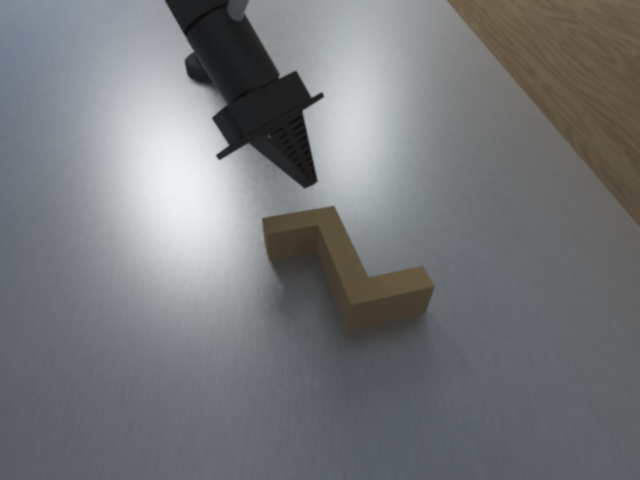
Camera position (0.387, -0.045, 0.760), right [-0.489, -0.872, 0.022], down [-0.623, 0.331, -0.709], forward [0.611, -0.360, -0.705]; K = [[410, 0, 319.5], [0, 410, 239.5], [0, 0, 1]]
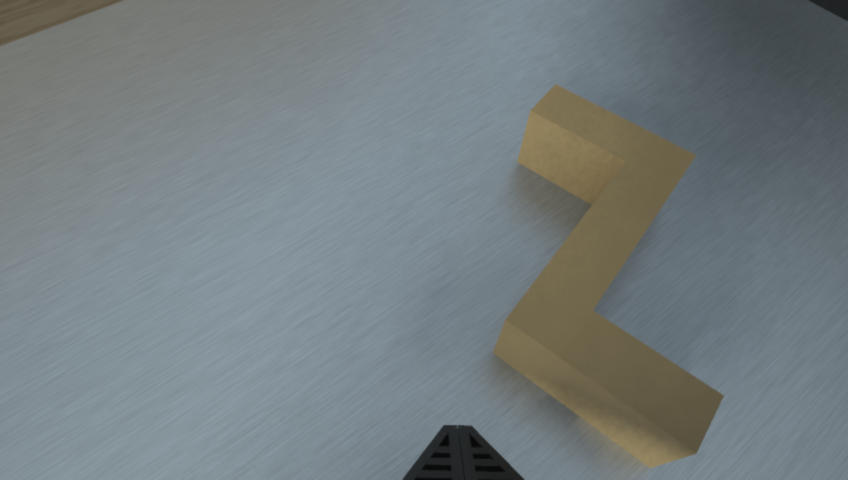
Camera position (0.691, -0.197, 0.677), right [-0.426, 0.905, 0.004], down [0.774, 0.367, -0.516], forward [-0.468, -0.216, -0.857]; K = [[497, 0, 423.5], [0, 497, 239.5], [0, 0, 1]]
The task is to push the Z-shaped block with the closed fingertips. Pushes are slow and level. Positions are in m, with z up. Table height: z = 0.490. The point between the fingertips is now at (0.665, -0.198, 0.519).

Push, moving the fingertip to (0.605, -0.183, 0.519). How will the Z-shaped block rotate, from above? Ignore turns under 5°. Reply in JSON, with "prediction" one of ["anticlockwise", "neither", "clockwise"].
{"prediction": "neither"}
